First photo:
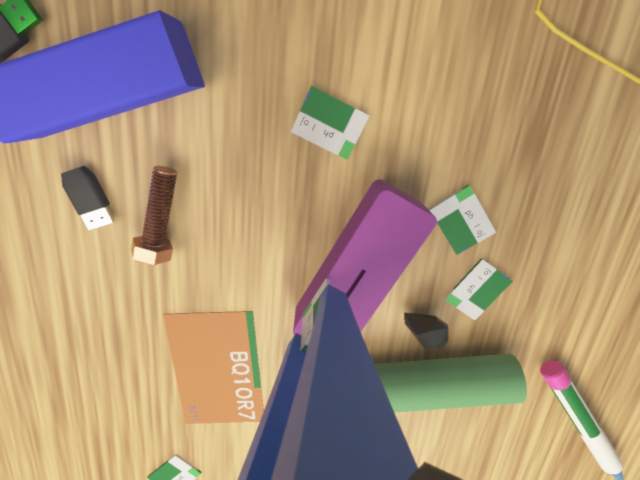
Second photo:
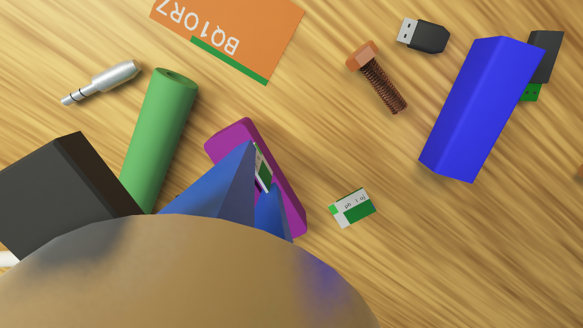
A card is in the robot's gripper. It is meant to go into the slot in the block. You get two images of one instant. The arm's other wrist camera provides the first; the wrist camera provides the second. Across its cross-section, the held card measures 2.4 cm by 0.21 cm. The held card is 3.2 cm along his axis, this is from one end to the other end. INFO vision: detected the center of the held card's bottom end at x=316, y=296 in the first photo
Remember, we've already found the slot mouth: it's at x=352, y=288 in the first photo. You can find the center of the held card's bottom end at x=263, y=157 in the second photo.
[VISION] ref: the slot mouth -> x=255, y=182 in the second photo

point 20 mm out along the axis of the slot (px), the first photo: x=355, y=308
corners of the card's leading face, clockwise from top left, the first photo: x=326, y=277, x=329, y=279, x=306, y=315, x=303, y=313
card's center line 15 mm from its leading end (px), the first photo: x=316, y=312
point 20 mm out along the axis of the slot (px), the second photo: x=251, y=195
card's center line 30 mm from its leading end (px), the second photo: x=257, y=174
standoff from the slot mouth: 0 mm
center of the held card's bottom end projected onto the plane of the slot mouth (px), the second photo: x=263, y=157
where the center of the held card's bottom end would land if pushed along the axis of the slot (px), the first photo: x=316, y=296
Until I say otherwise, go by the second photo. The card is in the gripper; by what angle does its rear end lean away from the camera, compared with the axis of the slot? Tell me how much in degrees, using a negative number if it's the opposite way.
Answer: 0.3
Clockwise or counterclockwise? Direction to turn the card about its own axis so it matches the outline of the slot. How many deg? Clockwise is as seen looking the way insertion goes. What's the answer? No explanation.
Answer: counterclockwise, 1.2 deg
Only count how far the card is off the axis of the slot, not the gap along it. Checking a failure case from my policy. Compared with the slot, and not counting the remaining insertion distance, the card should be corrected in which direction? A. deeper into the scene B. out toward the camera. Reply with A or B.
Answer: A
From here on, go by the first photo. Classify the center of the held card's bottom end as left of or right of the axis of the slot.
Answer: left
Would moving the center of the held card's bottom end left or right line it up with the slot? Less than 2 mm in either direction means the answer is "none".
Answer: right
